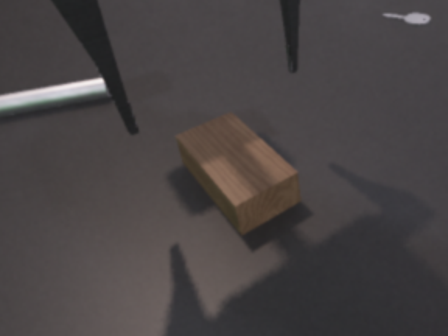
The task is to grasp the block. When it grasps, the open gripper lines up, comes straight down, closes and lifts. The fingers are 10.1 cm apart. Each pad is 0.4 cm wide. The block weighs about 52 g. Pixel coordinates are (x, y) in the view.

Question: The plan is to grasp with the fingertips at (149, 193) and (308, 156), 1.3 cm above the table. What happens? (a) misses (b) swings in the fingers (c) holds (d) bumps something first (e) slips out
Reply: c
